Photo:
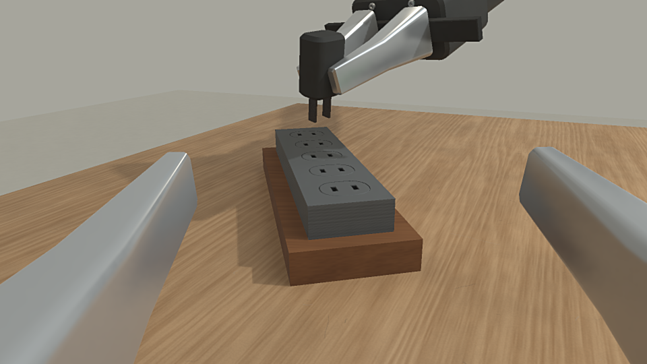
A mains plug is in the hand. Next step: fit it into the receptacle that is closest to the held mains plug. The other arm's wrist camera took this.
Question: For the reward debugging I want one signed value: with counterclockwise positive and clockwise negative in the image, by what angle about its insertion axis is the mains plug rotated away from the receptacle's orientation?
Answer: 34°
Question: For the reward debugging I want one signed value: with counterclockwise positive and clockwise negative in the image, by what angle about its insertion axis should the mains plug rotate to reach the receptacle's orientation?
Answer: -34°
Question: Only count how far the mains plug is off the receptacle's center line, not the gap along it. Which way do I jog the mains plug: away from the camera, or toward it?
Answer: toward
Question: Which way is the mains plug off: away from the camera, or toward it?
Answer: away
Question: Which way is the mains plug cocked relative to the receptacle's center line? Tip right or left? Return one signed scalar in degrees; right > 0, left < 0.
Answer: -3
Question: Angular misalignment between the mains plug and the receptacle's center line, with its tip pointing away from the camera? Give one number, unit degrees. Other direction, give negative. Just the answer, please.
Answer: 10
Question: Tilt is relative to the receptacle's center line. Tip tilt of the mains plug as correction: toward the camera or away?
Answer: As correction, the tip should be tilted 10° toward the camera.
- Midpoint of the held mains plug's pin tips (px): (319, 119)
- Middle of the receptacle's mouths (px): (331, 170)
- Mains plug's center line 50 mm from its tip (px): (322, 41)
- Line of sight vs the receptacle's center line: 72°
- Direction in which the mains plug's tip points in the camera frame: [-0.04, 0.87, 0.49]
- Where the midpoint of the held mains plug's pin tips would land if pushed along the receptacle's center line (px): (320, 168)
